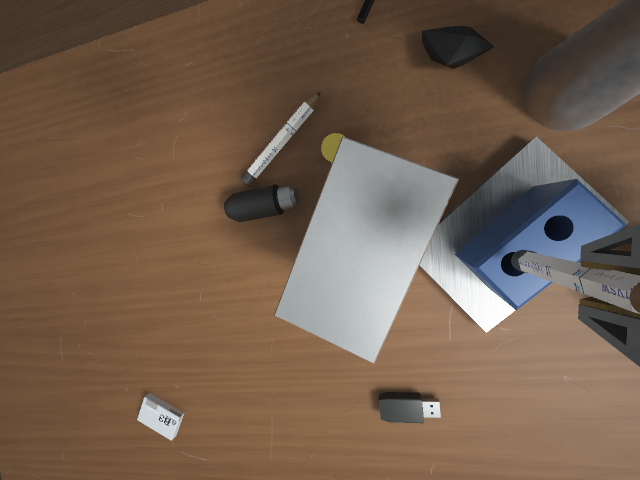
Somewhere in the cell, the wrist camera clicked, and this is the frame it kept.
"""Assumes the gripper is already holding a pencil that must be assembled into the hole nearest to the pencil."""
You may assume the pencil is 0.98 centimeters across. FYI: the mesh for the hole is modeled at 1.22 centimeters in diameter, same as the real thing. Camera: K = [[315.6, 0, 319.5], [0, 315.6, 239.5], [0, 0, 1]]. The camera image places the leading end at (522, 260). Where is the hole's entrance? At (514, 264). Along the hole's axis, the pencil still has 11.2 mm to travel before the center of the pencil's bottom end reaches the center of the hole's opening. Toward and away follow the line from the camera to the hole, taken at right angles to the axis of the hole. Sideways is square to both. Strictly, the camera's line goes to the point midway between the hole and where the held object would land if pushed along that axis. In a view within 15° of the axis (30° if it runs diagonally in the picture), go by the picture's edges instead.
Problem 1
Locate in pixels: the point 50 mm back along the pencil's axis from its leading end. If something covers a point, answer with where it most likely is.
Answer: (589, 279)

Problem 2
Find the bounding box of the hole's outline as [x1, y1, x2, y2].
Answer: [500, 251, 528, 276]

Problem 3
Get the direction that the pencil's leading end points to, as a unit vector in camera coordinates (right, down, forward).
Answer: [0.22, -0.05, 0.97]

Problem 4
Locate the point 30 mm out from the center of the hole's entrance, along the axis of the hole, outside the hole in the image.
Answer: (542, 276)

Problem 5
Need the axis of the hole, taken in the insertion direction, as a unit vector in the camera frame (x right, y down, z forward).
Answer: [0.22, -0.09, 0.97]

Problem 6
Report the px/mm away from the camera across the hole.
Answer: 2.2

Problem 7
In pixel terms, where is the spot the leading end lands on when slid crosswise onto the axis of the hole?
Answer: (523, 268)

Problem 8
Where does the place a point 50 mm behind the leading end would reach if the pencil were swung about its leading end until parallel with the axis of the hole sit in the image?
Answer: (588, 285)

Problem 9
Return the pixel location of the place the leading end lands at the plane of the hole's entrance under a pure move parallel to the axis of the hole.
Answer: (513, 256)

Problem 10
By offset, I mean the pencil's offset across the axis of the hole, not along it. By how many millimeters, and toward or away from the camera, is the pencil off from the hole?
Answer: 2.1 mm toward the camera.

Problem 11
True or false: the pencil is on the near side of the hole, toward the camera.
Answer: True

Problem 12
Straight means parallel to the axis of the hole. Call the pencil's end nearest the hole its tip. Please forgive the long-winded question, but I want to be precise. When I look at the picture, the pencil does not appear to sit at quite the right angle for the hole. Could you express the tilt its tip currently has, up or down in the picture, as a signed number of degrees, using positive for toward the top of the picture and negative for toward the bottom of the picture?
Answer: -2°

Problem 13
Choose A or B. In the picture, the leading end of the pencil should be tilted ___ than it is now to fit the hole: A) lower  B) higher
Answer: B
